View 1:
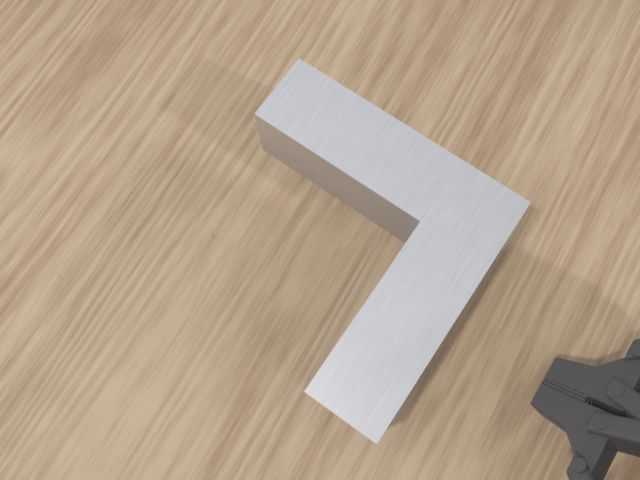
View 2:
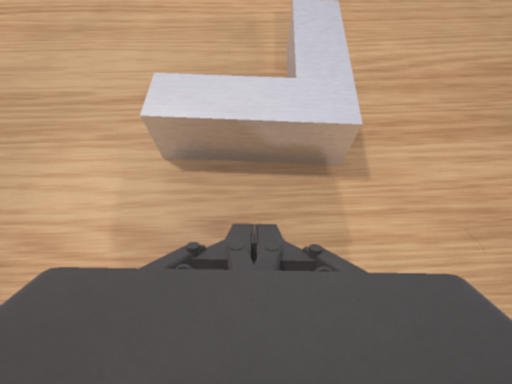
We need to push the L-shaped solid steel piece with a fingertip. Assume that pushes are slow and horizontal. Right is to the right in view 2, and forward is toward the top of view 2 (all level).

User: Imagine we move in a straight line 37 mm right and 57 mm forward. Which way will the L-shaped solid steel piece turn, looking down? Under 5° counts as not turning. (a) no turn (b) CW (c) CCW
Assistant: c

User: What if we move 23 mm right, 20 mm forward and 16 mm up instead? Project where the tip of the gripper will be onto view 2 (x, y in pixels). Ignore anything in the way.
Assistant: [308, 177]

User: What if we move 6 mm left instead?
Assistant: [240, 235]

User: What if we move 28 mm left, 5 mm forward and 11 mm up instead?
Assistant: [188, 213]

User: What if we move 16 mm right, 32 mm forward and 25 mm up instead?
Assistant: [293, 142]

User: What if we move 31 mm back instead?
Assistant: [254, 312]
